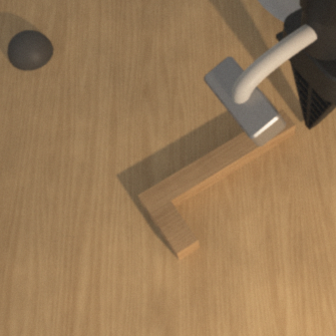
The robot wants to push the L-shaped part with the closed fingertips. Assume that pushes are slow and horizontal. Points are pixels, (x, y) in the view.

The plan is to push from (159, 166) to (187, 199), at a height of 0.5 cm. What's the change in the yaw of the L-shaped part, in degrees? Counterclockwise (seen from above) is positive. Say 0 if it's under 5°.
17
